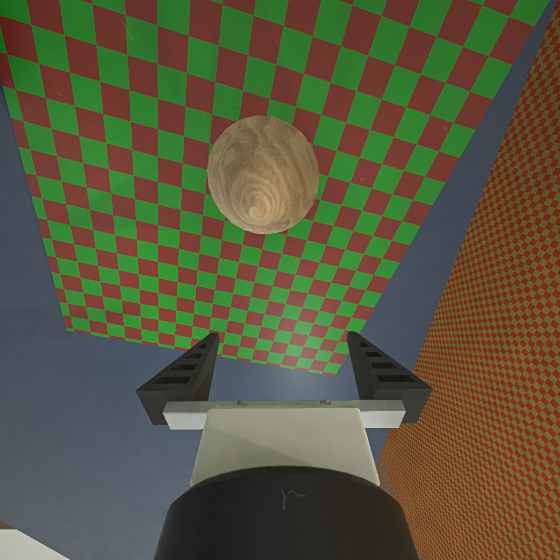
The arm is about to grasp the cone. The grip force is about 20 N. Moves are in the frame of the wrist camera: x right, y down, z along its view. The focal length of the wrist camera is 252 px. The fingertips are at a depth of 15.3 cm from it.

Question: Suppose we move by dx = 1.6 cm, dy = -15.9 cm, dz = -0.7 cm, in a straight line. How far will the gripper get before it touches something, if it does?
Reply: About 7.8 cm

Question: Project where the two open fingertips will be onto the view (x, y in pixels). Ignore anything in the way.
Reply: (243, 65) and (377, 62)

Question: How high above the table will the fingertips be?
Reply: 0.2 cm

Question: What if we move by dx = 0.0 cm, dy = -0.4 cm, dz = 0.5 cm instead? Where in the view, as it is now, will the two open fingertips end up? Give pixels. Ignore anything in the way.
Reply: (221, 328) and (344, 327)

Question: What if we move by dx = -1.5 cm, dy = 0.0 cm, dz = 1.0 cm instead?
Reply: (200, 332) and (320, 331)
